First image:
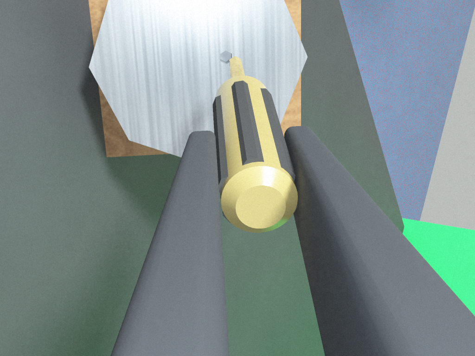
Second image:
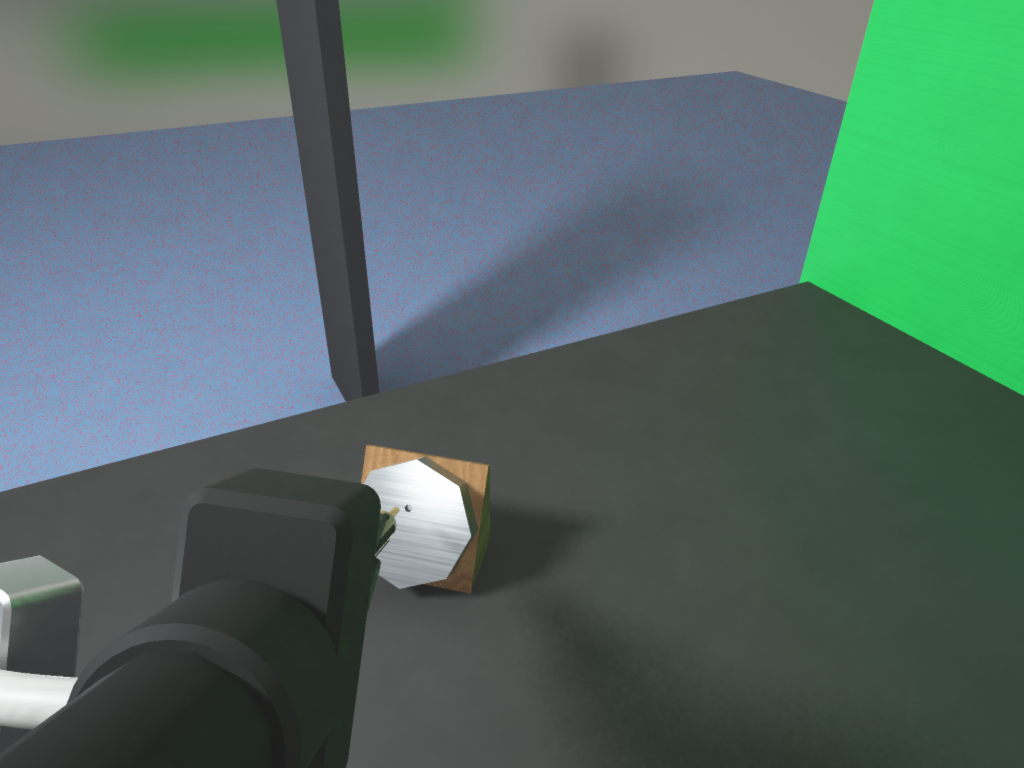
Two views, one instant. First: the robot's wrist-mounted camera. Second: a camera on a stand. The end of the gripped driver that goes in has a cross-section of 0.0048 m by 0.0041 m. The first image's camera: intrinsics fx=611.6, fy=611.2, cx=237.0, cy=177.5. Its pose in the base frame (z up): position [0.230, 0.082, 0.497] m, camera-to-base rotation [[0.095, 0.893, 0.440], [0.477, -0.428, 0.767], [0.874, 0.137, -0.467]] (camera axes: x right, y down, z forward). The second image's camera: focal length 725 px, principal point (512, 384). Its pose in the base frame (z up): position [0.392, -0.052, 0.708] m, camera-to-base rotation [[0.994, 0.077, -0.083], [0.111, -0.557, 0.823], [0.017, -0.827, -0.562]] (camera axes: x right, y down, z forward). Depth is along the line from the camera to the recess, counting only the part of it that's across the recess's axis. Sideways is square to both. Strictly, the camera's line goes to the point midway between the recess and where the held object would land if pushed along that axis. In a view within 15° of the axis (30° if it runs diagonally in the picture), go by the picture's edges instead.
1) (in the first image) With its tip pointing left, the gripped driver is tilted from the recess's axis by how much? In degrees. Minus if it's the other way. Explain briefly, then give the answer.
Tip at (235, 62)
50 mm back along its center line: (244, 115)
If it were straight, that would be at (245, 91)
The difference has a component of 0.8 px left
At about 3.52 px/mm, that's 0.8 / 3.52 = 0.2 mm
Its rear end leans asin(0.2 / 50) = 0° that way
=> 0

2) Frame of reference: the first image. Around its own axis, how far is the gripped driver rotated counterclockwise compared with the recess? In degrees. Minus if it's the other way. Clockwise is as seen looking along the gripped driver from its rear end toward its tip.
0

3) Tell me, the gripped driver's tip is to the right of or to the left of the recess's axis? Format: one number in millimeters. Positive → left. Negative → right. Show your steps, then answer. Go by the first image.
Tip at (235, 62), recess at (226, 57)
Gap along the axis ≈ 20.3 mm
Pushed straight in, it lands at (232, 53)
Its miss has a component of 6.2 px right
Scale that way ≈ 2.57 px/mm
Offset = 6.2 / 2.57 = 2.4 mm
=> -2.4

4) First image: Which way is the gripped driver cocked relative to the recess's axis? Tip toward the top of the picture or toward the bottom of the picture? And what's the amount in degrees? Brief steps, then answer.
Tip at (235, 62)
50 mm back along its center line: (244, 115)
If it were straight, that would be at (245, 91)
The difference has a component of 24.5 px toward the bottom of the picture
At about 3.46 px/mm, that's 24.5 / 3.46 = 7.1 mm
Its rear end leans asin(7.1 / 50) = 8° that way, so its tip points toward the top of the picture
=> 8° up

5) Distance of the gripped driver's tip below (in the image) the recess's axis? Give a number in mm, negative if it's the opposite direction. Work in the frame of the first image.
-1.4

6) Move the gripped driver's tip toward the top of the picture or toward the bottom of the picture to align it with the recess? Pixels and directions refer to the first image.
Down
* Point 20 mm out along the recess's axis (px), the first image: (228, 66)
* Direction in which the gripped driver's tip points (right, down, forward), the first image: [-0.06, -0.47, 0.88]
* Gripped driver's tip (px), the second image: (396, 509)
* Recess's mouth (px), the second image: (408, 508)
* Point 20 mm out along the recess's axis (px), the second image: (397, 514)
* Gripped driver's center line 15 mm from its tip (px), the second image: (391, 515)
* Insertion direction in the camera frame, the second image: [0.18, -0.01, 0.98]
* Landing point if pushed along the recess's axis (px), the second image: (406, 504)

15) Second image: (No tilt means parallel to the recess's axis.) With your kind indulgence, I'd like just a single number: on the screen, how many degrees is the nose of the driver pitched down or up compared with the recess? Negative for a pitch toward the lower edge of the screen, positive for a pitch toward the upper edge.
+5°

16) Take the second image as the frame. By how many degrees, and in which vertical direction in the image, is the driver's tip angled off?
5° up
